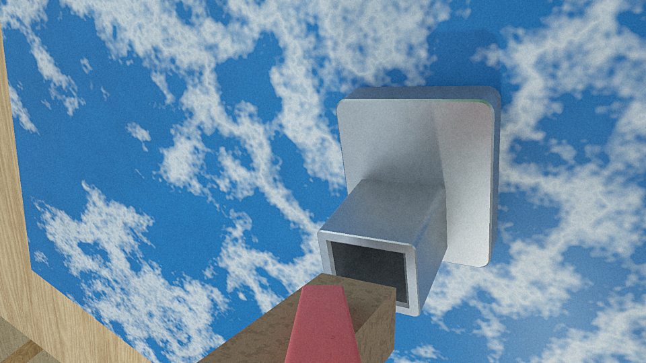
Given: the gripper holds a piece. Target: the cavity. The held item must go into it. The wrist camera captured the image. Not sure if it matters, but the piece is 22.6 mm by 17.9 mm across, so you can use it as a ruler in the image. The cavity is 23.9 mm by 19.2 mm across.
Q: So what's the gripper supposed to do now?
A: Tilt the piece's tail end 8.3 degrees right and 15.9 degrees away from the camera, pivoting on its leading end. Move the piece 2.8 mm left and 1.6 mm away from the camera. Then push it straight in.

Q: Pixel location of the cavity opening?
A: (367, 273)

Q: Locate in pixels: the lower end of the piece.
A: (358, 308)

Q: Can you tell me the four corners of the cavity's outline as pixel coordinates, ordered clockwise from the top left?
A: (329, 242), (402, 255), (406, 305), (337, 290)

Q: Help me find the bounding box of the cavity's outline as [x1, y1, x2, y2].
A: [329, 242, 406, 305]

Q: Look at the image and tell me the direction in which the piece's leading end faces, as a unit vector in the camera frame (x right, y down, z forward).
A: [0.47, -0.16, 0.87]

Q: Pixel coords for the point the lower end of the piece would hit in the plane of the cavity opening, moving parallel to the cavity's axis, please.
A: (377, 275)
